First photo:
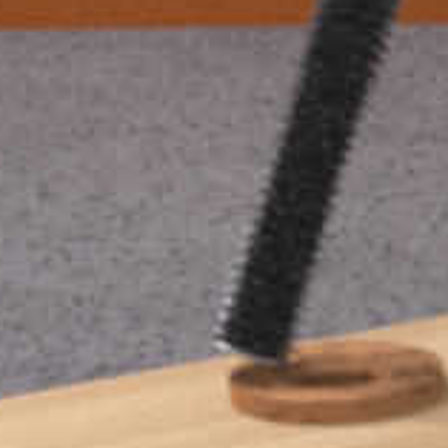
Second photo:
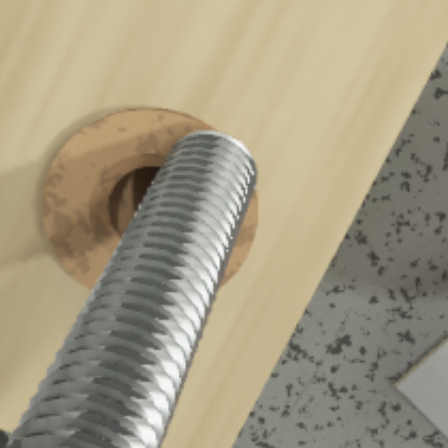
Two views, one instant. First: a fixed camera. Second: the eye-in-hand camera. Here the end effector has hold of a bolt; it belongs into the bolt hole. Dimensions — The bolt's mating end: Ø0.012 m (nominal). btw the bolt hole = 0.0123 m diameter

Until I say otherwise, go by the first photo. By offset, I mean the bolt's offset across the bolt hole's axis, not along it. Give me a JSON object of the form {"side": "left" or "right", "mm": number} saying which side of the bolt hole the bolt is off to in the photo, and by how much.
{"side": "left", "mm": 11.0}

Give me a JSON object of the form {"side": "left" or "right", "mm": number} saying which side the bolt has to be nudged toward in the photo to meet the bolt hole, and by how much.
{"side": "right", "mm": 11.0}

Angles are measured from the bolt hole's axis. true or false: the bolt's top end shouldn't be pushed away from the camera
true

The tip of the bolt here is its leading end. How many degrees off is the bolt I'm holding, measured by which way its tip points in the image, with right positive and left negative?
-21.4°

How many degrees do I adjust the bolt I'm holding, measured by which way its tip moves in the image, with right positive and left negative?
21.4°

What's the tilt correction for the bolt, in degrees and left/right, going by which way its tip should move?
21.4° right
